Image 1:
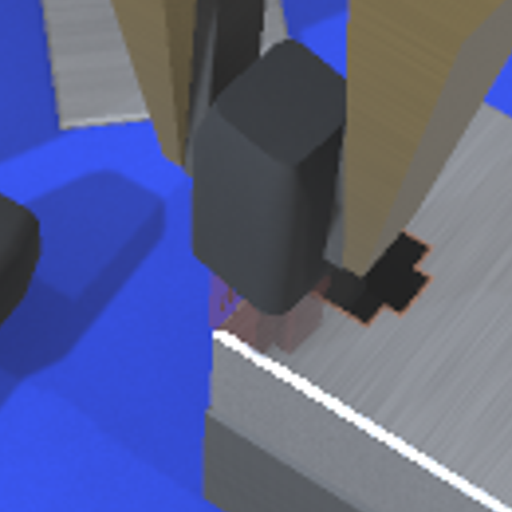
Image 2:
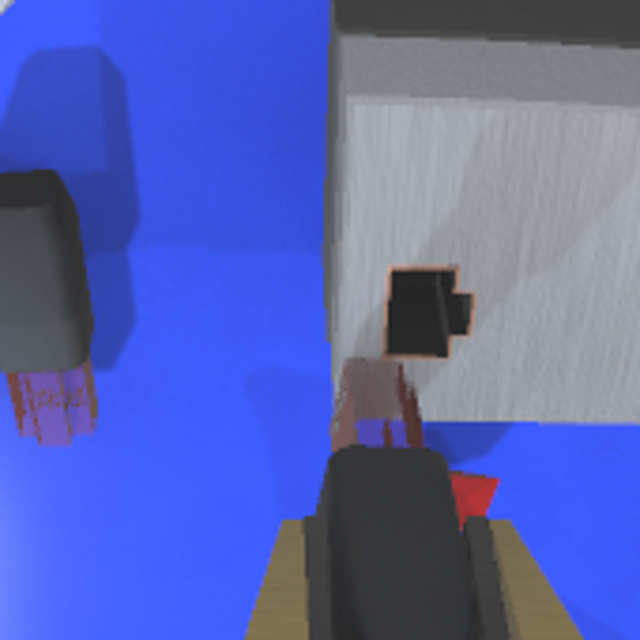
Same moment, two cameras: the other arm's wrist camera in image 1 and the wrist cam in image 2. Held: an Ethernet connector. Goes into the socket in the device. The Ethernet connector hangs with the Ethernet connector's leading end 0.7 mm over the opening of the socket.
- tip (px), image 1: x=267, y=309
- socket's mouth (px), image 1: x=370, y=269
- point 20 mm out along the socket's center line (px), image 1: x=385, y=159
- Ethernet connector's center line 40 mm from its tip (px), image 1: x=287, y=111
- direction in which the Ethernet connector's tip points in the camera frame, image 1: [-0.03, 0.36, 0.93]
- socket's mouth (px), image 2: x=419, y=313
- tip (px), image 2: x=364, y=393
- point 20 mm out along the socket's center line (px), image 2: x=435, y=428
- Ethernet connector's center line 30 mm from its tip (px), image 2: x=396, y=595
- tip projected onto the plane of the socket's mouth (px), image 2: x=364, y=390
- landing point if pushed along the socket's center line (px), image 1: x=267, y=313
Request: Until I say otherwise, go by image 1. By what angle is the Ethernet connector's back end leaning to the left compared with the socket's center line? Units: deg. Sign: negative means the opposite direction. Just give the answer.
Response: -1
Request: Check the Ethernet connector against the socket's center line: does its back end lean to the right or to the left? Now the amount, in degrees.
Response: right, 1°
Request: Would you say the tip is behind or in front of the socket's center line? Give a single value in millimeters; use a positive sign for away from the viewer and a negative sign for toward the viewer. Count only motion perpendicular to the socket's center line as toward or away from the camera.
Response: -7
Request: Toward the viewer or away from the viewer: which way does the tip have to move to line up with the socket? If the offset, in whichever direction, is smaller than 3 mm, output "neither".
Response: away
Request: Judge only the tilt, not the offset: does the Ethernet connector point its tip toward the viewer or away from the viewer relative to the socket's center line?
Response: away
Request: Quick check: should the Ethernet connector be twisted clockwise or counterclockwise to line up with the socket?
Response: counterclockwise
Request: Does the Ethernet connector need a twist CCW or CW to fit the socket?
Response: It needs a 7° twist CCW.
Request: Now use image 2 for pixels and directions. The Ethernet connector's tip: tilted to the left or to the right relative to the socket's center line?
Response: left
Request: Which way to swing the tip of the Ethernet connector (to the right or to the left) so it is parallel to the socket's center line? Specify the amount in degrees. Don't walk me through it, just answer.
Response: right, 3°
